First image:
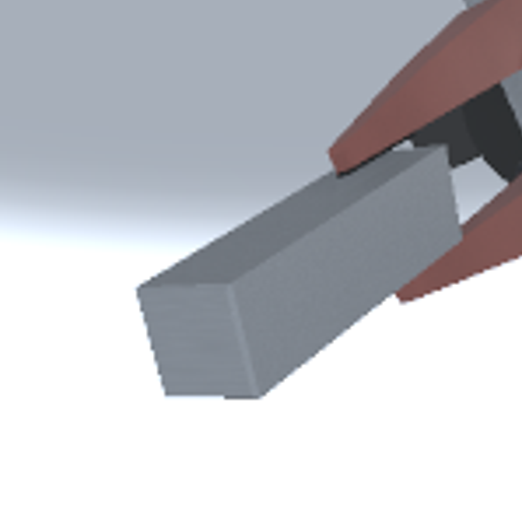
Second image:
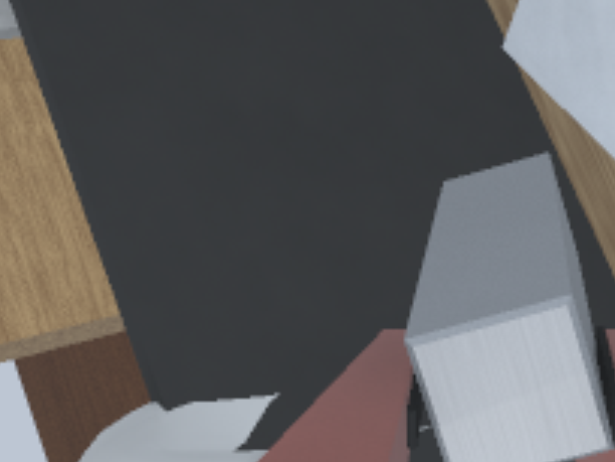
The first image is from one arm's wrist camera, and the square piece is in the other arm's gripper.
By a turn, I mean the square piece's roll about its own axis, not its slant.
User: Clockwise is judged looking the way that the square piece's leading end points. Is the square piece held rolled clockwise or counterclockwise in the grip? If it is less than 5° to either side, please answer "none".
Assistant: counterclockwise

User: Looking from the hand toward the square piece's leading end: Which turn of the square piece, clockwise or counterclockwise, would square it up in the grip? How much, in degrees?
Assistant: clockwise, 16°
